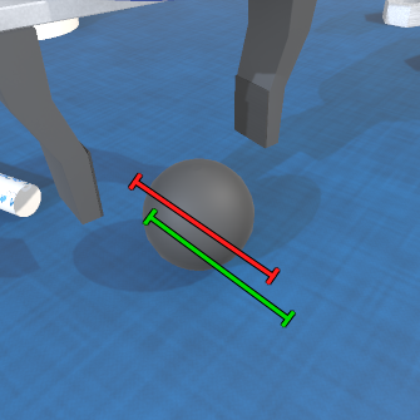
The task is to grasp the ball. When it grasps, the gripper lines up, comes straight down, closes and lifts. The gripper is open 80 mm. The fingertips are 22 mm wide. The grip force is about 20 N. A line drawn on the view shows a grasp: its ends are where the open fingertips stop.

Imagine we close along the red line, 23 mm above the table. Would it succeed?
Yes
